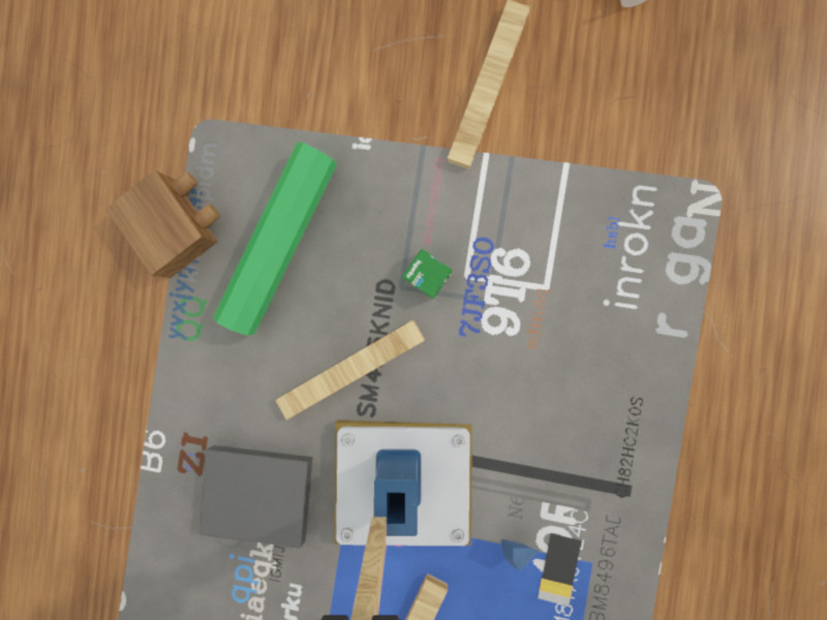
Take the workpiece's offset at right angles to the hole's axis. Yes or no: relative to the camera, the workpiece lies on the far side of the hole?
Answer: Yes

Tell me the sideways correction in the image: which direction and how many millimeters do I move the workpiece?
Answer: Right, 5.8 mm

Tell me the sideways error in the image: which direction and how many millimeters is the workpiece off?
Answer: Left, 5.8 mm
